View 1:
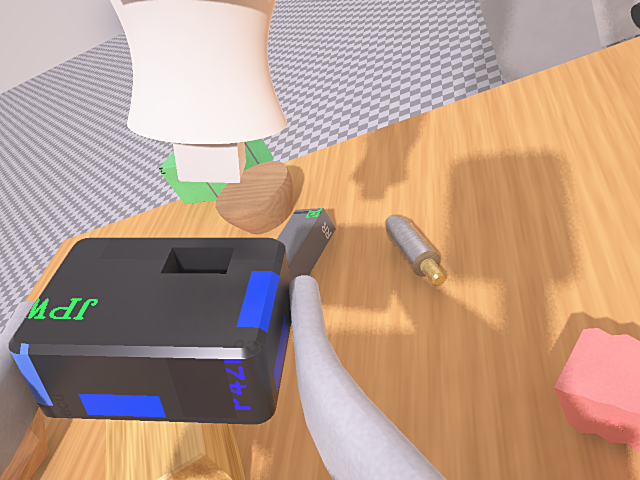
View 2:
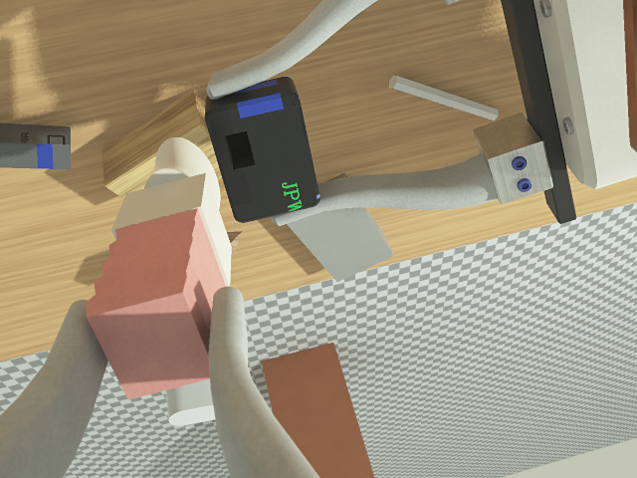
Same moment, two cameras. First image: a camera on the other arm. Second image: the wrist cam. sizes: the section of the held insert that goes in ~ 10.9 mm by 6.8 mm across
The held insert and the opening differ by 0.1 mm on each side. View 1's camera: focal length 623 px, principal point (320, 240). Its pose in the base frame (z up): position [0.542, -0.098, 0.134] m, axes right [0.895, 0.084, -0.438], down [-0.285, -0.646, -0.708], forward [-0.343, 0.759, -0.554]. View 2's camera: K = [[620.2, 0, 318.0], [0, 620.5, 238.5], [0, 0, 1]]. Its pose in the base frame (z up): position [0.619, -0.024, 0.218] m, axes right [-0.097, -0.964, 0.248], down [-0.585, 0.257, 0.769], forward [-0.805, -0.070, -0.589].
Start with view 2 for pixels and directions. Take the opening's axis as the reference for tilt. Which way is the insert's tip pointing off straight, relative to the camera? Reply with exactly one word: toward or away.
away

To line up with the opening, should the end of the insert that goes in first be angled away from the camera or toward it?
toward

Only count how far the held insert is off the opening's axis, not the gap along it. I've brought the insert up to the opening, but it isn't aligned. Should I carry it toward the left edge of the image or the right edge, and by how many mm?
The right edge, 14.1 mm

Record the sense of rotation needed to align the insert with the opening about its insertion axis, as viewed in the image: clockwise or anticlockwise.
clockwise

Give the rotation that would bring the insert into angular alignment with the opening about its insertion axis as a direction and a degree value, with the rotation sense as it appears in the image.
clockwise 2 deg

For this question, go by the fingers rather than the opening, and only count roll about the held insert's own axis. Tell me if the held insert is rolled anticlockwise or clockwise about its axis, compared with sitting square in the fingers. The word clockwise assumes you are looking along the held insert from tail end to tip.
Anticlockwise

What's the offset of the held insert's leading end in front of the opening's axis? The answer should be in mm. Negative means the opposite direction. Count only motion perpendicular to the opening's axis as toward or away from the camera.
-3.3

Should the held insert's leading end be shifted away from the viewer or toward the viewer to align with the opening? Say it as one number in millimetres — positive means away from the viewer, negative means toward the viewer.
-3.3

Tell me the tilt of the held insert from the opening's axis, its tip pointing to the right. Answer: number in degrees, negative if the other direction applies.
2

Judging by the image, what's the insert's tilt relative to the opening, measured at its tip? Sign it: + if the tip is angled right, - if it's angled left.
2°
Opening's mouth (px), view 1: (198, 260)
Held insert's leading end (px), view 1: (213, 173)
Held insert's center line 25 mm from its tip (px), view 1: (197, 33)
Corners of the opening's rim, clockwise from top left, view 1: (172, 247), (234, 247), (226, 273), (160, 273)
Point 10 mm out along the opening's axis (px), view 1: (186, 211)
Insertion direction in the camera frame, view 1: [0.07, 0.80, 0.60]
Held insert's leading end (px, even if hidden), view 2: (190, 171)
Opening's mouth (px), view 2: (239, 150)
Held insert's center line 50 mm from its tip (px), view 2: (173, 253)
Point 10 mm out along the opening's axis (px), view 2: (240, 164)
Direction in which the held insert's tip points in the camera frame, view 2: [-0.11, -0.46, 0.88]
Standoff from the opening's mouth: 8.5 mm
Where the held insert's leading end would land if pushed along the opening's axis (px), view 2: (192, 159)
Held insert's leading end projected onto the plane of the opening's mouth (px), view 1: (220, 212)
